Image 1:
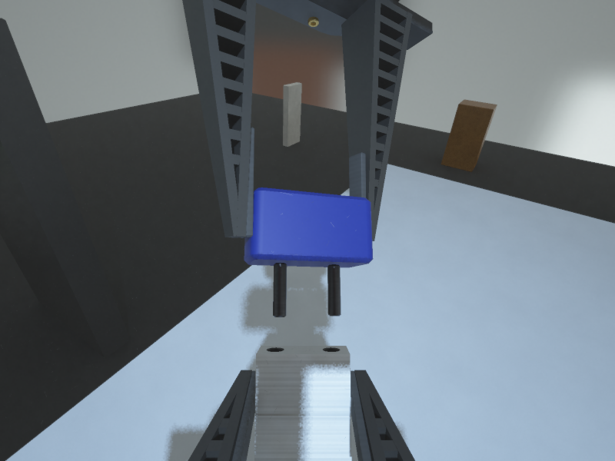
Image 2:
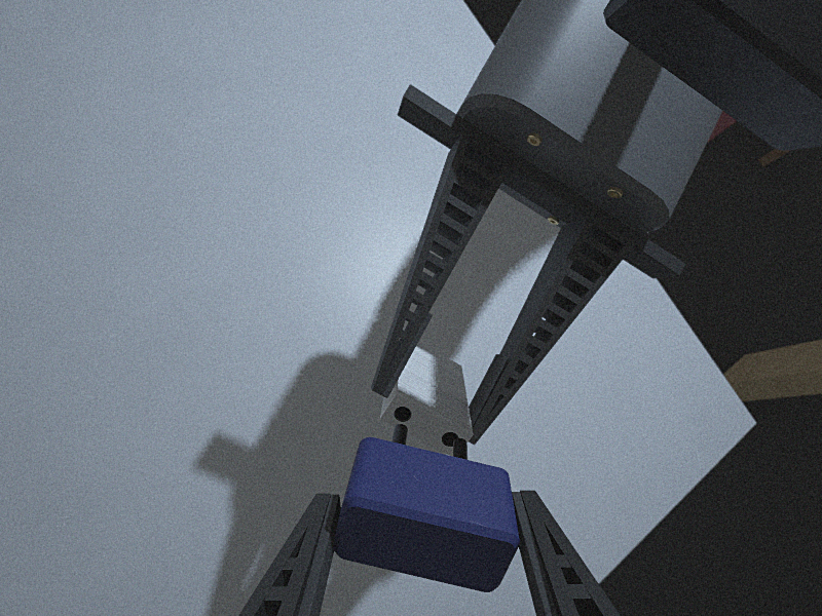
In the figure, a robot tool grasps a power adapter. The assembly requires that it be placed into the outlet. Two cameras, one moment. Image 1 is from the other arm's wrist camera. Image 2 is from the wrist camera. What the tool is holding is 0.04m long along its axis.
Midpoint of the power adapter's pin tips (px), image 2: [430, 435]
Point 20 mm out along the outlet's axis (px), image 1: [303, 290]
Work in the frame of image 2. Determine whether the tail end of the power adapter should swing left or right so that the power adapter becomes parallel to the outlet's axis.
Right
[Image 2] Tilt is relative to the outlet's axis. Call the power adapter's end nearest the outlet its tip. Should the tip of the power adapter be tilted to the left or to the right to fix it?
The tip should be tilted to the left.
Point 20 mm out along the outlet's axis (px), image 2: [426, 465]
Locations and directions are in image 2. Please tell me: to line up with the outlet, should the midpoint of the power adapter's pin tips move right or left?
Left
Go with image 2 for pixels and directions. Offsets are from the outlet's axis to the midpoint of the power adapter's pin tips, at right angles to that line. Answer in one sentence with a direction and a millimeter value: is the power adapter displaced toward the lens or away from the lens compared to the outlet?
It is displaced 4.9 mm toward the lens.
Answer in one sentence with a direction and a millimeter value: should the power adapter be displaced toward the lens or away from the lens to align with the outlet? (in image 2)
It should be displaced 4.9 mm away from the lens.
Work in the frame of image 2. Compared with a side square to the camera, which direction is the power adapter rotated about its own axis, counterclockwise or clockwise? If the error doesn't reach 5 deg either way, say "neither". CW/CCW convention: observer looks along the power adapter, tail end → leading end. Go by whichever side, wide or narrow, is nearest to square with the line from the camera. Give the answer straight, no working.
Clockwise
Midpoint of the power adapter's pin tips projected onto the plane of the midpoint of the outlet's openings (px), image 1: [307, 353]
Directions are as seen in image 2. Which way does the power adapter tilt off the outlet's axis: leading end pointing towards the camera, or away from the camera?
Towards
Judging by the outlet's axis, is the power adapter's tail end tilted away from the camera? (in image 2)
Yes
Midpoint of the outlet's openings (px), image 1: [303, 349]
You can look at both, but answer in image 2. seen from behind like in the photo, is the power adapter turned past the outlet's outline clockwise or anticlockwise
anticlockwise
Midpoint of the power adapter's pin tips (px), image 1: [307, 316]
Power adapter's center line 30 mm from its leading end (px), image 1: [307, 227]
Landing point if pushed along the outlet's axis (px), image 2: [430, 414]
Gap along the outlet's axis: 11.8 mm
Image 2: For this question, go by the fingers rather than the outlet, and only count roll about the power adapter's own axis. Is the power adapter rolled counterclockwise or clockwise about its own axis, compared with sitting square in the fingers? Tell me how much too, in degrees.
Clockwise, 15 deg
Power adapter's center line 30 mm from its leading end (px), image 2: [425, 515]
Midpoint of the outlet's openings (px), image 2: [426, 426]
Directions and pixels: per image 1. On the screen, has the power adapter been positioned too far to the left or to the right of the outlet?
It has been positioned too far to the right.
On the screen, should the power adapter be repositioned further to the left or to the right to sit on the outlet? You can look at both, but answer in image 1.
It should be repositioned further to the left.
